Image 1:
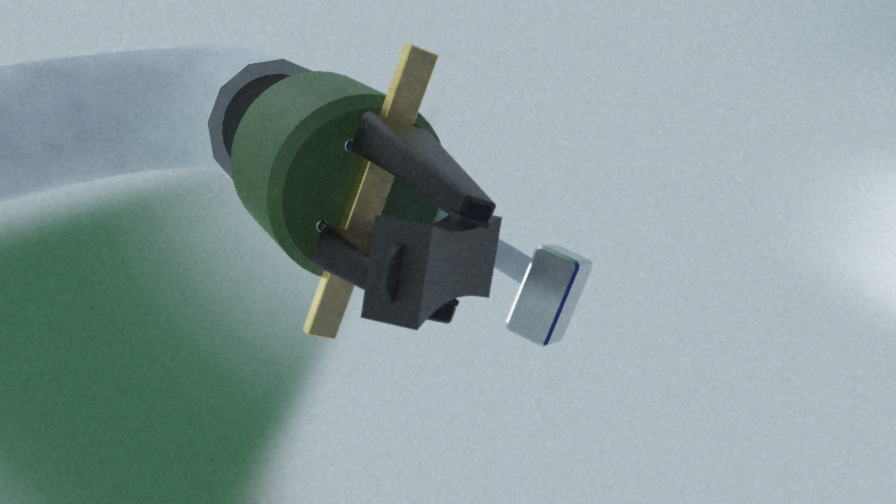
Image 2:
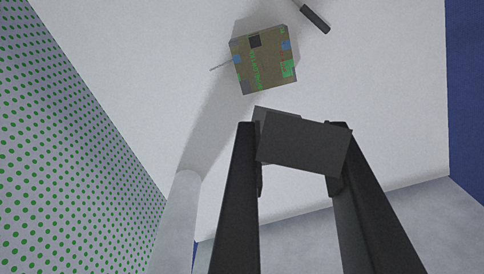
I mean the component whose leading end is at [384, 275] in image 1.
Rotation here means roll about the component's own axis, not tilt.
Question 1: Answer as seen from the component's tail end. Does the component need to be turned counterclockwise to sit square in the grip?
yes

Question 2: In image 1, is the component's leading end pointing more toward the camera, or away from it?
toward
